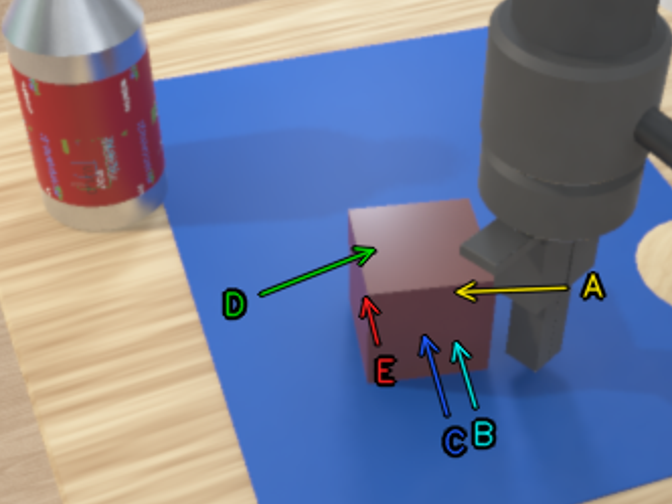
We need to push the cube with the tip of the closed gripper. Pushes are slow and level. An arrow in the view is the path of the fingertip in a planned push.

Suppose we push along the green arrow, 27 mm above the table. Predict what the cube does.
It slides, and turns clockwise by about 30° (seen from above).
